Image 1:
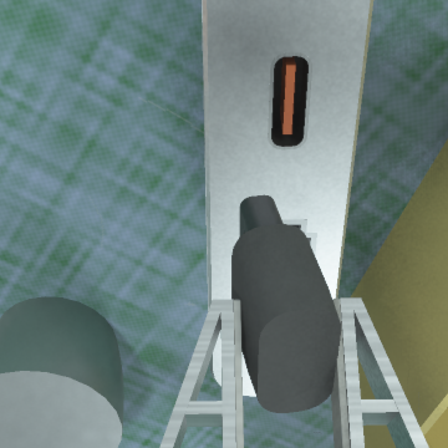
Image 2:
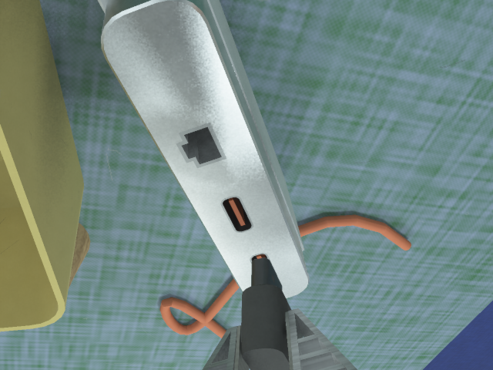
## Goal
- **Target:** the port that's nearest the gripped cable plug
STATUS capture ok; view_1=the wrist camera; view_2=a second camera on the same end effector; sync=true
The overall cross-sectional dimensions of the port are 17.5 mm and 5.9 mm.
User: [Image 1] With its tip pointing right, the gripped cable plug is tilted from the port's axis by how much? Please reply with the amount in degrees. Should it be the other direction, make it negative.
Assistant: -9

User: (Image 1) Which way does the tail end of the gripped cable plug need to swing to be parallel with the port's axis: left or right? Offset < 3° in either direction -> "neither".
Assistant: Left

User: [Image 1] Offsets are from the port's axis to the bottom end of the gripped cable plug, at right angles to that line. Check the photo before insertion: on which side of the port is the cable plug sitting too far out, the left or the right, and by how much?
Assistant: The left, 8 mm

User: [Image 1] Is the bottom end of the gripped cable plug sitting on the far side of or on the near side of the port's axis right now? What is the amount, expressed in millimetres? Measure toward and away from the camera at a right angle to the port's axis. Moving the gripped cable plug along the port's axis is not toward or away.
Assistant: Far side, 5 mm

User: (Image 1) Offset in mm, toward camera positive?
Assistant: -5 mm

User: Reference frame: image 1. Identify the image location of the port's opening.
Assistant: [289, 103]

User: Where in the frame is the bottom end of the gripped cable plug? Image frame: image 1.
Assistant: [255, 241]

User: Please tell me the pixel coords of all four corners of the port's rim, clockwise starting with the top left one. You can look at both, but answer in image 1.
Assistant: [274, 56], [309, 55], [303, 146], [270, 146]

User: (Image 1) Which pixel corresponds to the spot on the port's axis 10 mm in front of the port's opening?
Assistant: [293, 132]

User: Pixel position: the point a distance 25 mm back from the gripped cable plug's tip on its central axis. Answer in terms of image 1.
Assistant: [295, 355]

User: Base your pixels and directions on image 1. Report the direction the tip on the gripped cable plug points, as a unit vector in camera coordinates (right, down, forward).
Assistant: [-0.16, -0.64, 0.75]

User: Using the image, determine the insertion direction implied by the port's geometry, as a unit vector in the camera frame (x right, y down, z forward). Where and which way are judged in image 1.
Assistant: [0.00, -0.66, 0.75]

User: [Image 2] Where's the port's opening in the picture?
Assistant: [237, 214]

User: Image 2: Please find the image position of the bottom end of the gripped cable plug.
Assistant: [267, 274]

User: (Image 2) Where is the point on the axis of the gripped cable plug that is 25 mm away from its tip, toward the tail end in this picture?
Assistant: [268, 358]

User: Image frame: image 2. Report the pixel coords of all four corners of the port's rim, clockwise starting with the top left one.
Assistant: [220, 201], [237, 195], [253, 228], [237, 232]

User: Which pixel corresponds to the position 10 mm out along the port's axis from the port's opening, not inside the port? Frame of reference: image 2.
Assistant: [241, 236]

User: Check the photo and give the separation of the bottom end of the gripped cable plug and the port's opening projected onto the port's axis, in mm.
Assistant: 32 mm

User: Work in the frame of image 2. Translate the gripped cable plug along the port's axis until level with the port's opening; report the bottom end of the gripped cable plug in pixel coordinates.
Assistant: [252, 196]

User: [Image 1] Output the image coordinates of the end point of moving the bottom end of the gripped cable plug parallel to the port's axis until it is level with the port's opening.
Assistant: [248, 134]

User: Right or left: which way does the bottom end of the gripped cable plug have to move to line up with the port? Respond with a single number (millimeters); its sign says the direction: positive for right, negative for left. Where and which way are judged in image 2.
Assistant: -6

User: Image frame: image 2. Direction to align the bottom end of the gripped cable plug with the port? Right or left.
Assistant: Left
